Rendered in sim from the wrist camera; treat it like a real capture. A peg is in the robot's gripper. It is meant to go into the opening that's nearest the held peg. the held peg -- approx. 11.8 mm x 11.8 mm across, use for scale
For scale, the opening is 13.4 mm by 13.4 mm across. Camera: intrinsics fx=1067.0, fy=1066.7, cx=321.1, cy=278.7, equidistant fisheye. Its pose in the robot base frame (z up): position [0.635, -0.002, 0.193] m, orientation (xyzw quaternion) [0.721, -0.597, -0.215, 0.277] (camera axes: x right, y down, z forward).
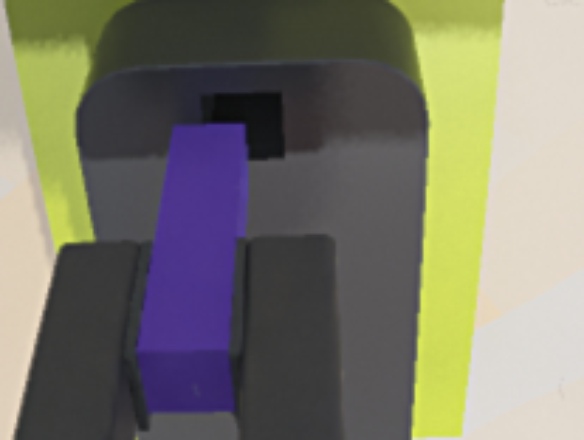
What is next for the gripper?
Move the peg 5 mm to the right and 6 mm toward the viewer. Then push it straight in.

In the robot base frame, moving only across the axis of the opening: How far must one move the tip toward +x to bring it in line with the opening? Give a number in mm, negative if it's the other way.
+6

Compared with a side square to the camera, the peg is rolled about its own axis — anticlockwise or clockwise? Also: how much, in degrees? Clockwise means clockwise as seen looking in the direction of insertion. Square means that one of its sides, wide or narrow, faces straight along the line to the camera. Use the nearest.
Anticlockwise, 10°

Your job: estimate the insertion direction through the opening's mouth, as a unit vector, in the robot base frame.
[0.00, 0.00, -1.00]

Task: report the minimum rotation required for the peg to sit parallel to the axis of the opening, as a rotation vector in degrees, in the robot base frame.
[0, 0, 0]

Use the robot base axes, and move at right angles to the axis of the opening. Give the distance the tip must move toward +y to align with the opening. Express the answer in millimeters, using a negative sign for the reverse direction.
-4

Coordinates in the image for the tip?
(211, 154)

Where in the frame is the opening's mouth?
(243, 127)

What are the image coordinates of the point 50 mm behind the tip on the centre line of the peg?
(188, 368)

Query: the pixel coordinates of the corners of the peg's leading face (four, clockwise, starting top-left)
(173, 126), (244, 123), (248, 181), (180, 183)

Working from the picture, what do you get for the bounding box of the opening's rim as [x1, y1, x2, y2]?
[199, 91, 285, 162]

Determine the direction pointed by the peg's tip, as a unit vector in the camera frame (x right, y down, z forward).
[-0.02, -0.65, 0.76]

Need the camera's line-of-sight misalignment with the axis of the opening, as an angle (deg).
33°

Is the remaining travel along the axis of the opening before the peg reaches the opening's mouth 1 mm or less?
Yes

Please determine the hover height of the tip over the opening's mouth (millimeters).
0 mm

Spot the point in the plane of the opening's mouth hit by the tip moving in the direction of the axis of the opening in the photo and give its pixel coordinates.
(211, 153)
